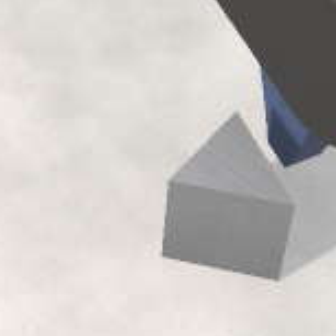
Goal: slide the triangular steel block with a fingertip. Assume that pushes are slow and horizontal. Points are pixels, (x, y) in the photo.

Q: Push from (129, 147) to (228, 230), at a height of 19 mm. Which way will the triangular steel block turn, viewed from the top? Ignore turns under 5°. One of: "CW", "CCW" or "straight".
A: CCW
